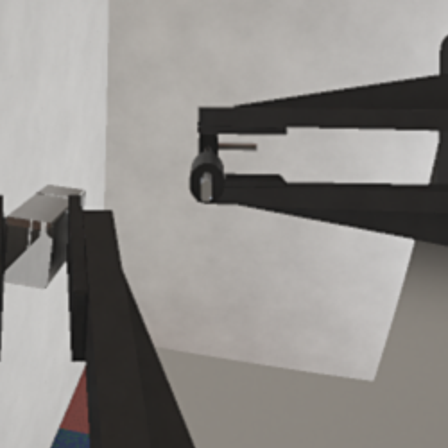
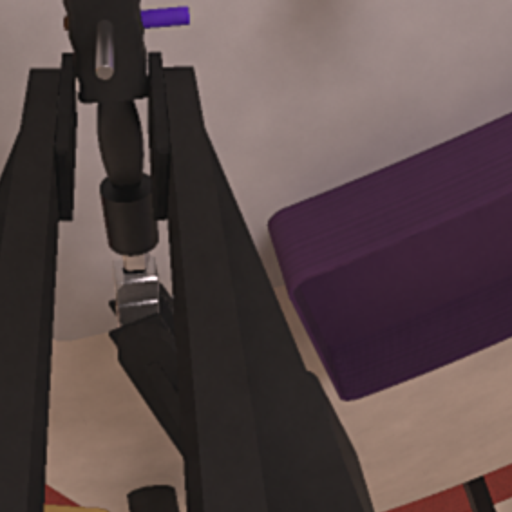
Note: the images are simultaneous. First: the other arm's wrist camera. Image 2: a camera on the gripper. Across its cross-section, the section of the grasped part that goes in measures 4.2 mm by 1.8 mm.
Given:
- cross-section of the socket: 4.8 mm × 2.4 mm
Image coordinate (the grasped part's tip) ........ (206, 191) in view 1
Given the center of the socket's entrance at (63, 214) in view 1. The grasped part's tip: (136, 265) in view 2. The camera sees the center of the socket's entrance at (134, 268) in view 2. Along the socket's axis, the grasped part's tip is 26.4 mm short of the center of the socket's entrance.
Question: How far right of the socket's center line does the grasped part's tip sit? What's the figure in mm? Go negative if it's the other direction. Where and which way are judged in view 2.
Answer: +0.4

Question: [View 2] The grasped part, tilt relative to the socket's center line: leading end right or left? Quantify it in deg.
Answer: 2.6° right

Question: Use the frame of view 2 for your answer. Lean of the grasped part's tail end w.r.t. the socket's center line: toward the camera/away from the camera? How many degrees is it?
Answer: 1.1° away

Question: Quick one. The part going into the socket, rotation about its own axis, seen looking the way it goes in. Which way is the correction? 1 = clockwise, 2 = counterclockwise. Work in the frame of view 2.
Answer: 2

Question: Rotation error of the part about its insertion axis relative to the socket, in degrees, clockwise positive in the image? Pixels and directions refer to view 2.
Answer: +6.7

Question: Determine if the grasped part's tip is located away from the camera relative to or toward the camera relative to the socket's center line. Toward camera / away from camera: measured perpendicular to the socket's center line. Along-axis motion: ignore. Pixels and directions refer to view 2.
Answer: toward

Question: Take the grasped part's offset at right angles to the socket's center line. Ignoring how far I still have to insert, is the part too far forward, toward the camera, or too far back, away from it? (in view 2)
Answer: It's too far forward.

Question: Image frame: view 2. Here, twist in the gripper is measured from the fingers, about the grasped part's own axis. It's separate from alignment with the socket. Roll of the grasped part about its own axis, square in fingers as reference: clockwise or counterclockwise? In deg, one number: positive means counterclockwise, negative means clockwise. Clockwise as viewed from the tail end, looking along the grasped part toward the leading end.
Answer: -0.1
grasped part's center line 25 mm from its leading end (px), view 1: (207, 163)
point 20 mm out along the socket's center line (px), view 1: (86, 190)
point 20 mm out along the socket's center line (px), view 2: (130, 199)
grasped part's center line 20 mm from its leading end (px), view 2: (125, 175)
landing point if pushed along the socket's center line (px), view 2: (141, 355)
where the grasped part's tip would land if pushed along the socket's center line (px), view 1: (201, 223)

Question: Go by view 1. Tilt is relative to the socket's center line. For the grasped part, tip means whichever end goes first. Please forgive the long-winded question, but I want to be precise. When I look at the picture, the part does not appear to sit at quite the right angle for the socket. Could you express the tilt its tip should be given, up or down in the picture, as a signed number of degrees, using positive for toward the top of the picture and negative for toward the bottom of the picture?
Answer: +2.6°

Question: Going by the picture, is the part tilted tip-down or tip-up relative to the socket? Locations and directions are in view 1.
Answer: tip-down

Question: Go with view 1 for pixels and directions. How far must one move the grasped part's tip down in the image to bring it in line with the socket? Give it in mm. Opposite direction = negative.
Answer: -0.5

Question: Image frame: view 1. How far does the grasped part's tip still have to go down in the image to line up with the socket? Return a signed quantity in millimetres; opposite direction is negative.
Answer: -0.5
